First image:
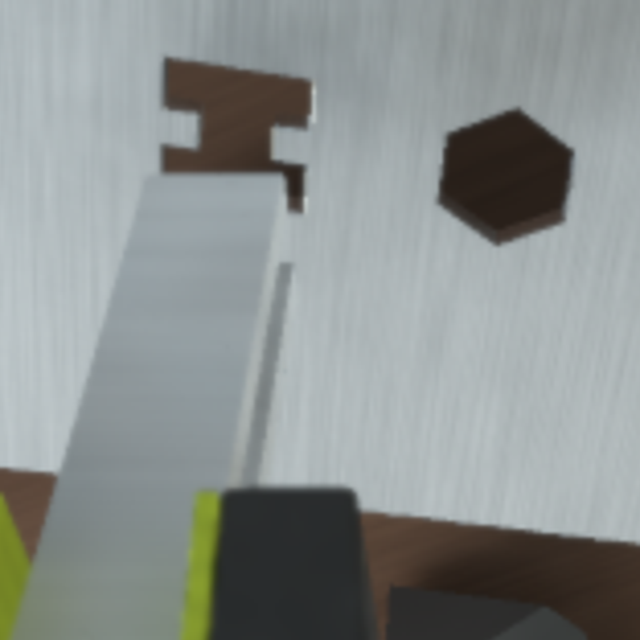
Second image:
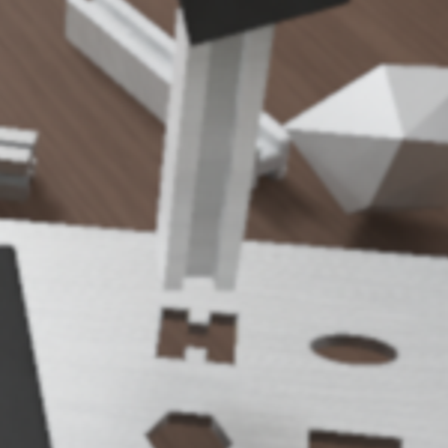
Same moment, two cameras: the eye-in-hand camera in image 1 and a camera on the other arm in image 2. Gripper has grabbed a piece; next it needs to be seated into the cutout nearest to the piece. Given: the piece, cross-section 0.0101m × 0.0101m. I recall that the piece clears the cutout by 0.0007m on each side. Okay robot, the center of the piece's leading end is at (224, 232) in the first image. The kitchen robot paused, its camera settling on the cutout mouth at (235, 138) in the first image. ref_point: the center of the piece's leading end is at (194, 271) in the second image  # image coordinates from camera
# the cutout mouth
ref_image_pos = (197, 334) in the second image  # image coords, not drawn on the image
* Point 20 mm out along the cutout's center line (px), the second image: (211, 226)
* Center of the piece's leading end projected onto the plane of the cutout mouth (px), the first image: (240, 158)
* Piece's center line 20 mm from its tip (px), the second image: (208, 153)

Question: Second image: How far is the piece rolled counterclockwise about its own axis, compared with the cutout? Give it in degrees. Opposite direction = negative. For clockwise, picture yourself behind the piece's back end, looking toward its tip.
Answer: 9.6

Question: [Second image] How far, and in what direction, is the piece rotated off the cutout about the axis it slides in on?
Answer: 9.6 degrees counterclockwise

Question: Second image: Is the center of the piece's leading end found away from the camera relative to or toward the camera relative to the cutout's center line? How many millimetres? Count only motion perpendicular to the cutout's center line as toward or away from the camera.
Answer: Toward, 1 mm

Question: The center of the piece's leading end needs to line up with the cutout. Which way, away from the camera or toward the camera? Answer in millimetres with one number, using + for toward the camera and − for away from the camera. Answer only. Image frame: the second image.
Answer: -1
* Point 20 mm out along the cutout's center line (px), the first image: (207, 264)
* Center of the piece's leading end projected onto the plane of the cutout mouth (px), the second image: (186, 335)
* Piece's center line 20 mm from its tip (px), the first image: (193, 376)

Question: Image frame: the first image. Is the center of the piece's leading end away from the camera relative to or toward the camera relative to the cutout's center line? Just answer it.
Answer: Away
